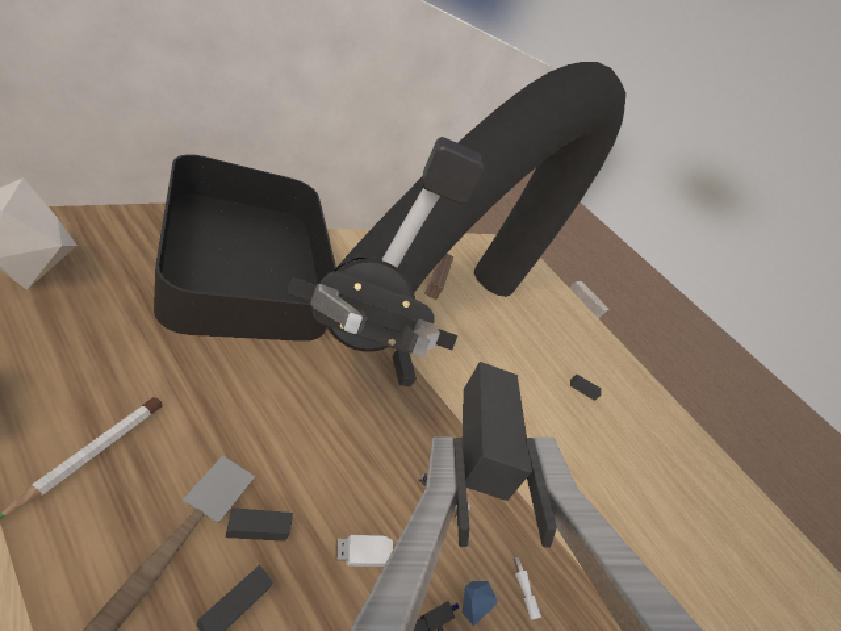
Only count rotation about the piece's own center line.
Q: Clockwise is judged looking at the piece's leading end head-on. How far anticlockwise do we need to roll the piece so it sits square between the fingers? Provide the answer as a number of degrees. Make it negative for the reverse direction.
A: -21
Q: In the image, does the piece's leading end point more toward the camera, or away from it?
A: away
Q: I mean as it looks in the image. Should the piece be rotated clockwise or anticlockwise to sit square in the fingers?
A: anticlockwise
